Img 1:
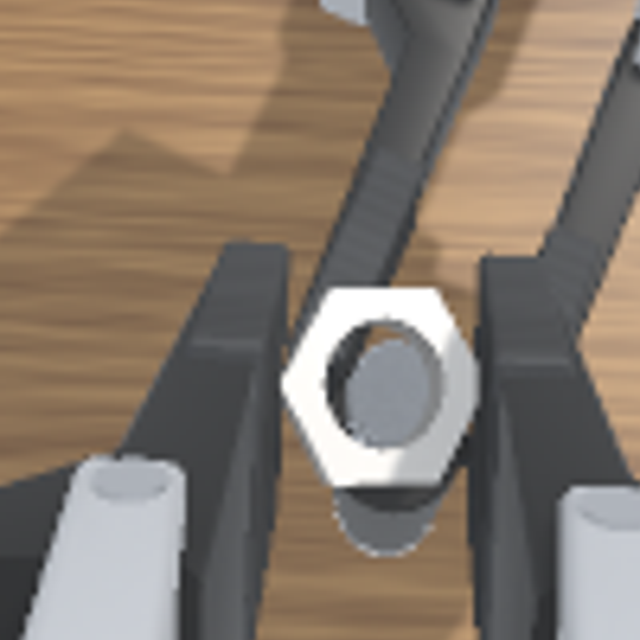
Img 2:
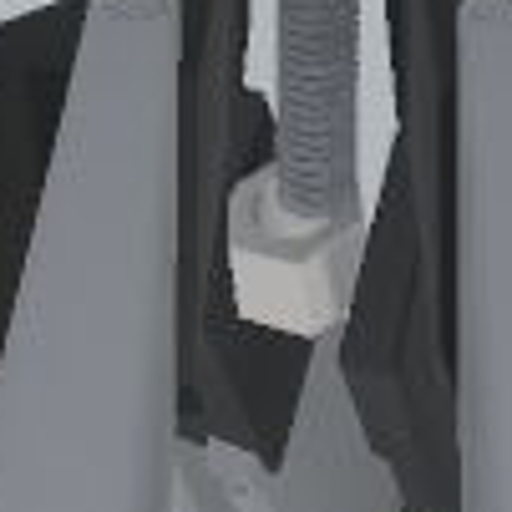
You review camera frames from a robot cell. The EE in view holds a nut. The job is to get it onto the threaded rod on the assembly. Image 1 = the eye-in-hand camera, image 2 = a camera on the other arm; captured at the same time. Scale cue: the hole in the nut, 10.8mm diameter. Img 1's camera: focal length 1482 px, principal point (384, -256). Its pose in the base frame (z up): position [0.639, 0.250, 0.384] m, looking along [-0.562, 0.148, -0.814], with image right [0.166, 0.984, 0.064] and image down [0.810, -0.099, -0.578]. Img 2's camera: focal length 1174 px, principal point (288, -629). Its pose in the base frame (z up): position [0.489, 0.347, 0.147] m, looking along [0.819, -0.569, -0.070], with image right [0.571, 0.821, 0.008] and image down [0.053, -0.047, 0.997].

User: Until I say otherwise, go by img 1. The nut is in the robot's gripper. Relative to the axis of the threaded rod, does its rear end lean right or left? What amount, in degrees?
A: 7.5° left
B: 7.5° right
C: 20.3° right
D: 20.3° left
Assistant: B

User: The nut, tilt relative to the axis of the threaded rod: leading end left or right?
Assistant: Left

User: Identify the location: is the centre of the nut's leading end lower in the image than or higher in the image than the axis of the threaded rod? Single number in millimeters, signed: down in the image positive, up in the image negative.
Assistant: -0.4

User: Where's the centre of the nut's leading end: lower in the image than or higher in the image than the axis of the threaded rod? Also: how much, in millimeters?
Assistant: Higher, 0.4 mm
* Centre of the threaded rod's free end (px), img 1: (399, 394)
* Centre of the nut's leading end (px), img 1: (371, 387)
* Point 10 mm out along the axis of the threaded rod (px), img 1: (401, 378)
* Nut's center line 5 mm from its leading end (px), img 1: (379, 384)
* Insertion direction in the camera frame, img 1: [-0.01, 0.52, 0.85]
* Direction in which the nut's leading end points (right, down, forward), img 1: [-0.14, 0.43, 0.89]
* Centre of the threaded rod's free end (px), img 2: (315, 193)
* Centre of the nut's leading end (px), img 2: (294, 203)
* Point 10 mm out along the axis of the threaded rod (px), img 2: (315, 276)
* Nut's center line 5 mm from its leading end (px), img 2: (300, 243)
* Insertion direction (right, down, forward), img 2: [0.01, -1.00, -0.02]
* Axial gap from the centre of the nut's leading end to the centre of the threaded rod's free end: 1.9 mm
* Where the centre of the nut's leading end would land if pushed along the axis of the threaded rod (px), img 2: (294, 188)
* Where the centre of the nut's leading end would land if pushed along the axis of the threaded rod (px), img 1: (371, 390)
